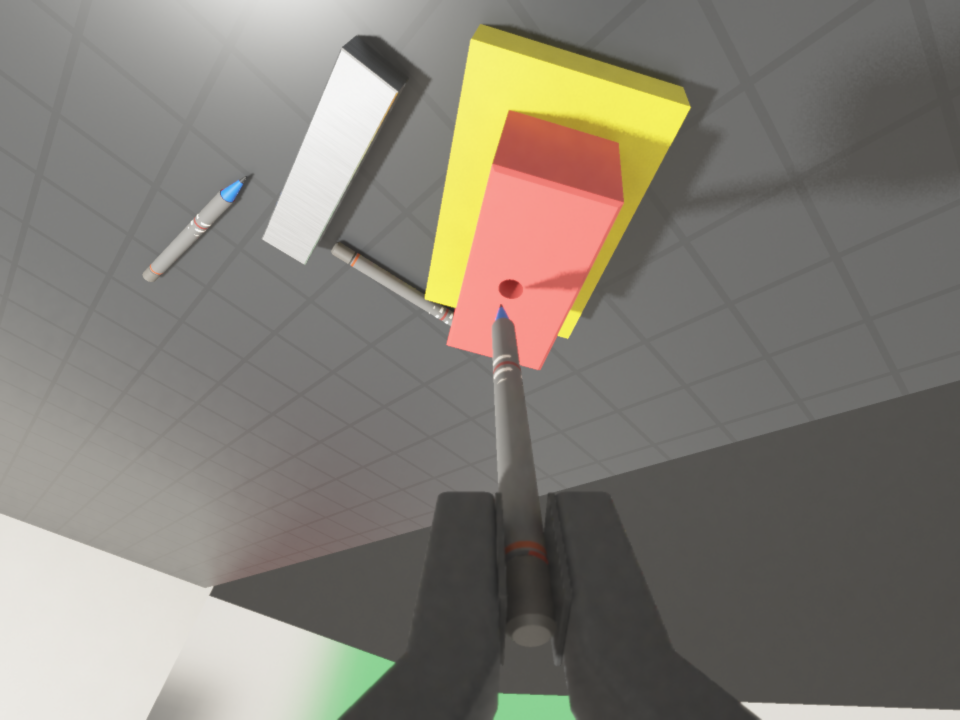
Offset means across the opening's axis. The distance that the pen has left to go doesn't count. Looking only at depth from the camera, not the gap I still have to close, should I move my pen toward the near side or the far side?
Toward the far side.

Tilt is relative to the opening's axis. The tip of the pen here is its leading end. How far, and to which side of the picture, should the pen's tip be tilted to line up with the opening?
7° to the right

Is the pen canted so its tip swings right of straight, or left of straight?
Left

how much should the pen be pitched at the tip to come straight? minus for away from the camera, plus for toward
+18°

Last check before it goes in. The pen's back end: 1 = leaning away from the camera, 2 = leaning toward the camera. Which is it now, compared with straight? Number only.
2

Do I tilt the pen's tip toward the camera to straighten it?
Yes.

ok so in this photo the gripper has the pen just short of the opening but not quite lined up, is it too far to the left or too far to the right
too far to the left

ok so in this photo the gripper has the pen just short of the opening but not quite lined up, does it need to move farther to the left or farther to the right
farther to the right

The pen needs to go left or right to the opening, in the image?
Right
